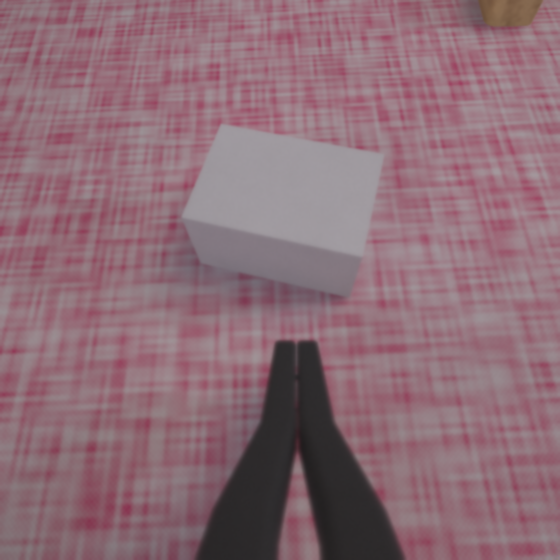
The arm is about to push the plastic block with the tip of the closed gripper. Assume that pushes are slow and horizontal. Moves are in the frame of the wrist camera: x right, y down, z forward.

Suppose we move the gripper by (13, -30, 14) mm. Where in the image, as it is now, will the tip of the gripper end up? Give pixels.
(341, 240)

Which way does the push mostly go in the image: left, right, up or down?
up

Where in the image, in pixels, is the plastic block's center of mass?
(286, 212)

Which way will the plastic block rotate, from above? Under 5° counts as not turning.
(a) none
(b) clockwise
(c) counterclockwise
c

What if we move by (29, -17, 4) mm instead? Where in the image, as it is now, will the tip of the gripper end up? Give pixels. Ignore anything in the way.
(407, 287)
